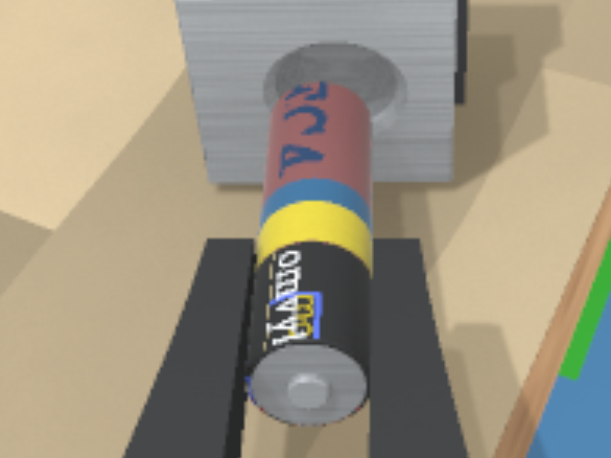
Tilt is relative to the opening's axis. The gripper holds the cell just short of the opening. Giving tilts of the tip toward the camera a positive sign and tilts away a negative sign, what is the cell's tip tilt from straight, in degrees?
-12°
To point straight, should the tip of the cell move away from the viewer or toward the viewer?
toward
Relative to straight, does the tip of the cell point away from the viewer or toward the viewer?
away
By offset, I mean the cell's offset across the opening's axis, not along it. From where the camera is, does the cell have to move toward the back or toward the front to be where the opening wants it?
front
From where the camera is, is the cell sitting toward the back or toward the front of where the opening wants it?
back
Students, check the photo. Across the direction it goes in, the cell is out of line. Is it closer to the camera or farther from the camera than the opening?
Farther
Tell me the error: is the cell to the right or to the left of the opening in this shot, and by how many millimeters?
To the left, 1.9 millimeters
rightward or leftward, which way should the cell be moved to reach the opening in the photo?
rightward
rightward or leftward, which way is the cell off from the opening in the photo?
leftward
